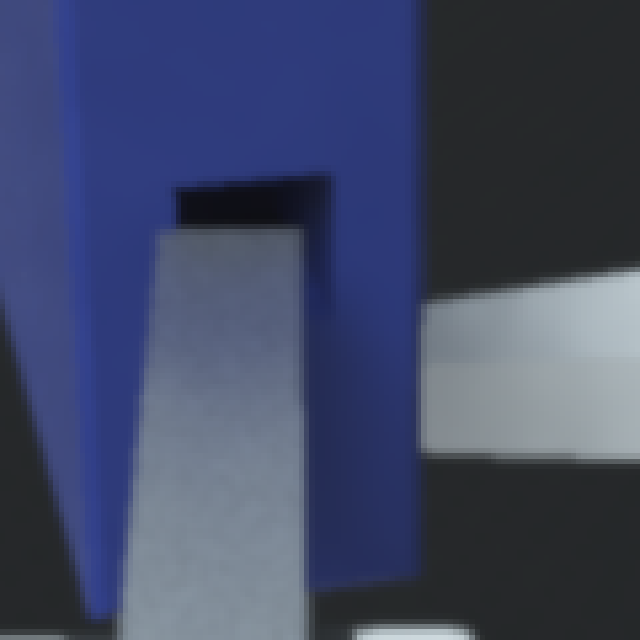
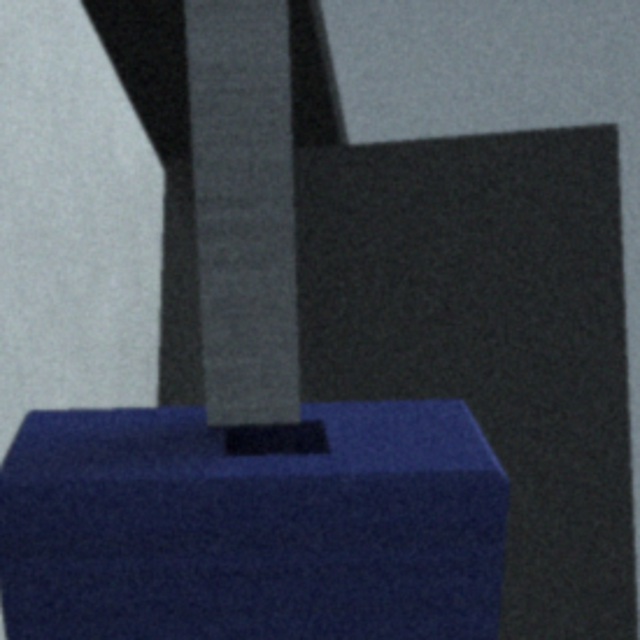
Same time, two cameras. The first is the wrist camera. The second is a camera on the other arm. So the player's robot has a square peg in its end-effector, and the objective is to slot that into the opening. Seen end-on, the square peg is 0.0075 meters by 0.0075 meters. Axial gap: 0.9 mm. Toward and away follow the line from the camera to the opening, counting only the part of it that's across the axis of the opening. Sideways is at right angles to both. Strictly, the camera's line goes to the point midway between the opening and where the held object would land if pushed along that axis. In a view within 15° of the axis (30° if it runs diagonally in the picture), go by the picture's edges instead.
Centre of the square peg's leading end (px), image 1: x=230, y=291

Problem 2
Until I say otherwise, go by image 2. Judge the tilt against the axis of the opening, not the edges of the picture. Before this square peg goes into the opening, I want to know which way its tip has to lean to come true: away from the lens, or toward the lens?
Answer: Away from the lens

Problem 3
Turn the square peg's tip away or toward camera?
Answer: away
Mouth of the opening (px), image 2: x=275, y=437

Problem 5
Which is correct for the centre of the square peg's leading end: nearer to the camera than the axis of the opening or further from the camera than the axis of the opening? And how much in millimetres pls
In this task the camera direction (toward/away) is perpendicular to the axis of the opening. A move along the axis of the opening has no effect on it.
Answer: Further, 2 mm

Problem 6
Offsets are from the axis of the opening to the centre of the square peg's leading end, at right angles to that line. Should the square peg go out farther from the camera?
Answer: No
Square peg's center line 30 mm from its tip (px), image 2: x=237, y=24
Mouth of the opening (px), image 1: x=255, y=252
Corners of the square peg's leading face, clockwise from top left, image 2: x=210, y=418, x=297, y=415, x=300, y=425, x=207, y=428
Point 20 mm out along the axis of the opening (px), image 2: x=269, y=180

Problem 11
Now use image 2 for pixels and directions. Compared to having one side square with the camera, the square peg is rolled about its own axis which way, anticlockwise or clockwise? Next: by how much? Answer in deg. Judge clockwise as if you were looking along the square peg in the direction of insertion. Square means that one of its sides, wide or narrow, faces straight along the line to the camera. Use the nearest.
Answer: 0°
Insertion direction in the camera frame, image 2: [0.01, 0.88, 0.48]
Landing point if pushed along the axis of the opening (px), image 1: x=227, y=285
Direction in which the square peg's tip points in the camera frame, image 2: [0.03, 0.96, 0.28]
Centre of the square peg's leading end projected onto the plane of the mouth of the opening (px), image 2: x=254, y=431
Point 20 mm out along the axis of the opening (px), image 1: x=340, y=424
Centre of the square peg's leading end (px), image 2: x=254, y=421
